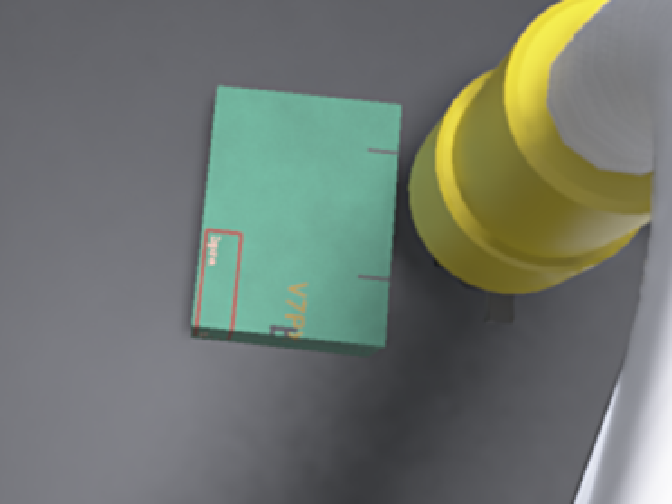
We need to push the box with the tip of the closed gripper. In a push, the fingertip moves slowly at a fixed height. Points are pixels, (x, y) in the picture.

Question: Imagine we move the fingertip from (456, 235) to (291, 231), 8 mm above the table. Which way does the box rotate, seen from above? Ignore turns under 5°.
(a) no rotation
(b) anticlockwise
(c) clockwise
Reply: a
